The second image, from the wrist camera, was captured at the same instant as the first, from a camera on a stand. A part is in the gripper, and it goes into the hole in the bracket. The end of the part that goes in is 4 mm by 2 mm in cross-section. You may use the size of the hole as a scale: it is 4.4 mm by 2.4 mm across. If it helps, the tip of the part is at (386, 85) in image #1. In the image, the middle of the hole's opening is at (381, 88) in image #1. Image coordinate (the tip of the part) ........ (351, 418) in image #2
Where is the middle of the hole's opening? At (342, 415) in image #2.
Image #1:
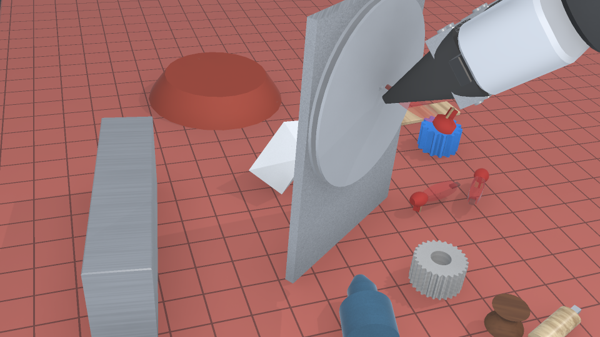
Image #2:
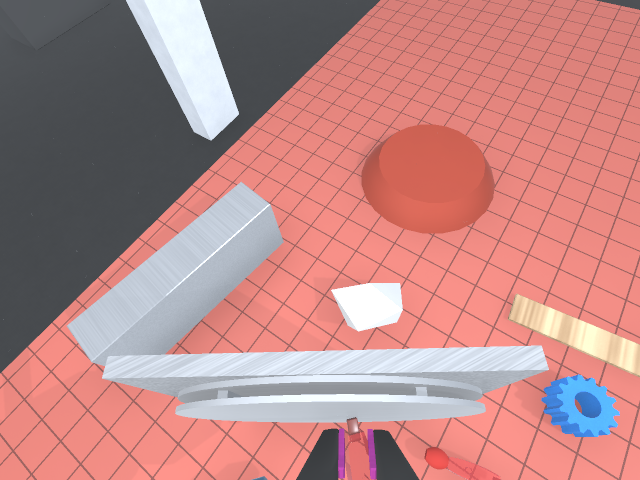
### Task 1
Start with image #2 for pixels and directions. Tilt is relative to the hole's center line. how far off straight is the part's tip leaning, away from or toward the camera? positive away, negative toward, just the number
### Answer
-19°

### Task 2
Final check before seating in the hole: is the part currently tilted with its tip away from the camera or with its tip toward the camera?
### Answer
It is tilted with its tip 19° toward the camera.

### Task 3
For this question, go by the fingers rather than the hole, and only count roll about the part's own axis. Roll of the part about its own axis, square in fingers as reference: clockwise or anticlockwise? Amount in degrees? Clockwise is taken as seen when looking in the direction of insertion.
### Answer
Hard to tell from this view: probably between 49° clockwise and 13° clockwise. A closer look or another angle would help.

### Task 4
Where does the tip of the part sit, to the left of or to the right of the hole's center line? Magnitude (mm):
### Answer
3.5 mm right

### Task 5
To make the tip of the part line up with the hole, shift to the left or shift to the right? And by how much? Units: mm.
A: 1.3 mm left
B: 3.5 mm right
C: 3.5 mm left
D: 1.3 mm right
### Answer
C

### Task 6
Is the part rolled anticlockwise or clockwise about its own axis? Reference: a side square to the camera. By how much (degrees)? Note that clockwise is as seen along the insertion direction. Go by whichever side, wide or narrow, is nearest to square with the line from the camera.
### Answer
Unclear from this view: probably between 22° clockwise and 22° anticlockwise. I'd look again from closer, or from another side.

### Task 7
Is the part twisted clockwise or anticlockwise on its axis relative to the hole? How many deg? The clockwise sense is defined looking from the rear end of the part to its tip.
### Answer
Unclear from this view: somewhere between 25° clockwise and 11° anticlockwise. I'd look again from closer, or from another side.
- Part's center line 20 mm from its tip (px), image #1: (415, 105)
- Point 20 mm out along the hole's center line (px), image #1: (412, 99)
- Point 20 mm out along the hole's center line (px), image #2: (344, 477)
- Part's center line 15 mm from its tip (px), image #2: (359, 461)
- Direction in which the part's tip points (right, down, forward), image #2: [-0.16, -0.97, 0.19]
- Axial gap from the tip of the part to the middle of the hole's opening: 1.3 mm
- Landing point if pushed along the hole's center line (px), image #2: (351, 414)
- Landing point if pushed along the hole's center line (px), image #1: (384, 85)
